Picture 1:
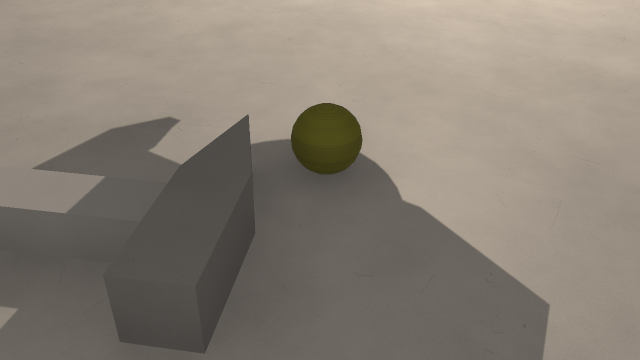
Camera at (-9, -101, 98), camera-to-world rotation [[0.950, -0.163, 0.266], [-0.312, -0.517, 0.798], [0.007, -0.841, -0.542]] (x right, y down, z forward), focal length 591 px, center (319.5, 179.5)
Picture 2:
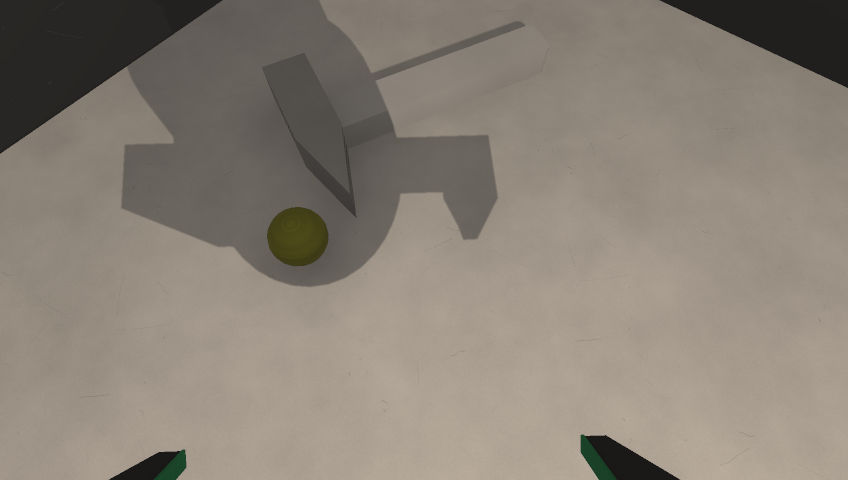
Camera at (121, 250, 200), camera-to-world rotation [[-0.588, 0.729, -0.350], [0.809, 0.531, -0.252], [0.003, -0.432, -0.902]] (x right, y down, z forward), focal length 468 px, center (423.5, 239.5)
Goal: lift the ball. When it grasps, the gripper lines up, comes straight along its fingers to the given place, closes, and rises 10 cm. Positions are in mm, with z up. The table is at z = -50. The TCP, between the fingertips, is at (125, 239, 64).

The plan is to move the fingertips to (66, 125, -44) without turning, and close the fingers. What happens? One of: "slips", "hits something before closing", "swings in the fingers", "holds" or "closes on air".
holds

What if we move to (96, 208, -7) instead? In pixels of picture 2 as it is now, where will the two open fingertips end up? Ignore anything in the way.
(260, 355) and (498, 347)

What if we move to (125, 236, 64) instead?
(177, 449) and (569, 435)

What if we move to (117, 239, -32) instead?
(294, 446) and (524, 437)
